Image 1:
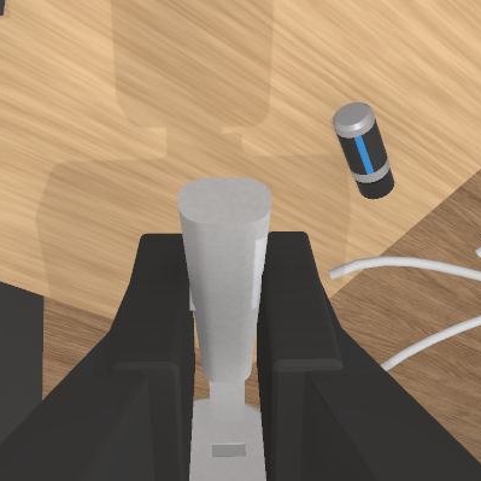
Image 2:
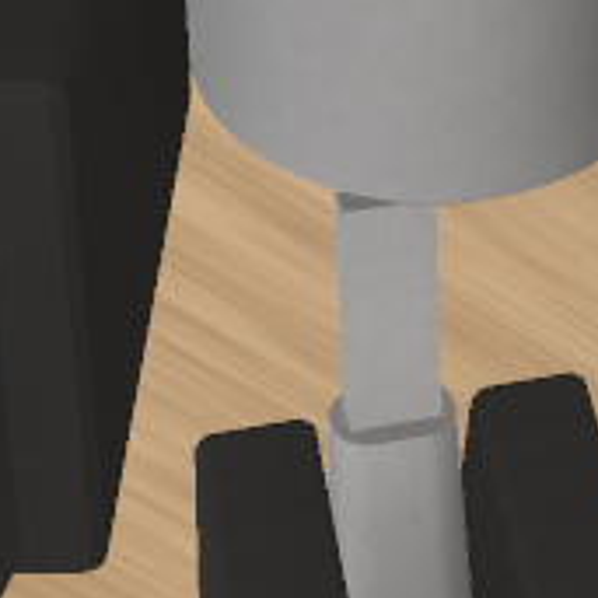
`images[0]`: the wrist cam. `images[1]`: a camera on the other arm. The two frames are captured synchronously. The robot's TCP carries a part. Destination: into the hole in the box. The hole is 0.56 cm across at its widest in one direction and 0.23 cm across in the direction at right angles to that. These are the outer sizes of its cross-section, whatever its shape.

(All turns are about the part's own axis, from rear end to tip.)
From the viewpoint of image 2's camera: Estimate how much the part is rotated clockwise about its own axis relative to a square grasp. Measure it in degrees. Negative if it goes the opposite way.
0

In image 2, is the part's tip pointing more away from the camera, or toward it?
toward
